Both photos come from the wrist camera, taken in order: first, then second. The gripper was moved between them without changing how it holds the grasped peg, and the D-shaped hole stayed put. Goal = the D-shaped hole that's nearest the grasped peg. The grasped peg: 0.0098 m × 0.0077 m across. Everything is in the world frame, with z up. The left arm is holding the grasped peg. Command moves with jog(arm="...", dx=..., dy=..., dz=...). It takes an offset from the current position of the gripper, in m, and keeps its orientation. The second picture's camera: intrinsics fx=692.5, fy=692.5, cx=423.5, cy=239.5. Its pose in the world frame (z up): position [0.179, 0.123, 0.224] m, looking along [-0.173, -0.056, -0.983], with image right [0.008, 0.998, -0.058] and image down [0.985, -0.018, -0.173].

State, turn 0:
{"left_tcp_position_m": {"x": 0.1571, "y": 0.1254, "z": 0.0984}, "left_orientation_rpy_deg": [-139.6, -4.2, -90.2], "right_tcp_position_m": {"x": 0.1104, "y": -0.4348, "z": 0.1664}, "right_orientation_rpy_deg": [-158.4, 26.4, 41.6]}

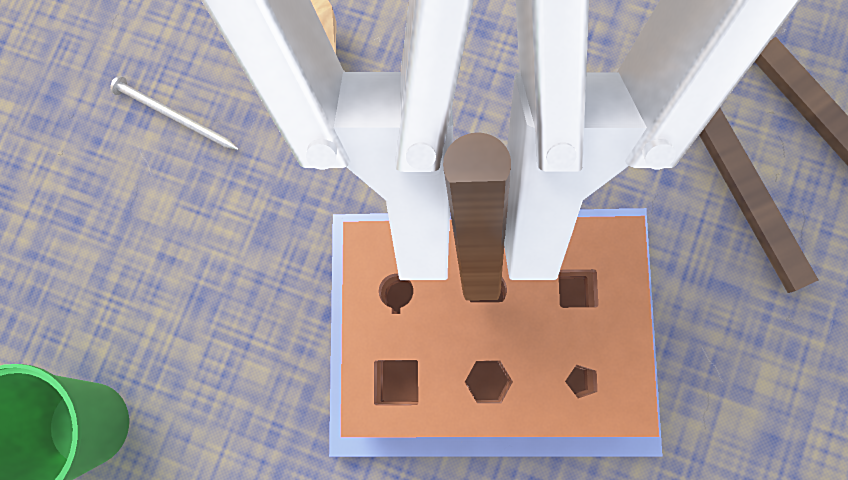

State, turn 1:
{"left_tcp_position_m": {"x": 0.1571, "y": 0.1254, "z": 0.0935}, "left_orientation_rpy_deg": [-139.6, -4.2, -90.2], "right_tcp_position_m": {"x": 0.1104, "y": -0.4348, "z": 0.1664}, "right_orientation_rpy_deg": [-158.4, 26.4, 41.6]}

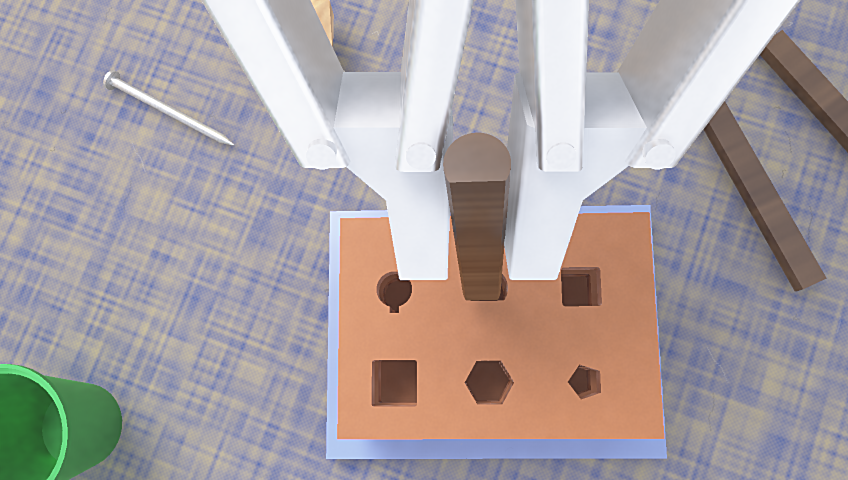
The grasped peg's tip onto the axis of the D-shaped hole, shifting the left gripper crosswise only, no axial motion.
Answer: jog(arm="left", dx=-0.0012, dy=0.0017, dz=0.0000)
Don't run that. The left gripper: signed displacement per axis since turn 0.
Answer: {"x": 0.0000, "y": 0.0000, "z": -0.0049}
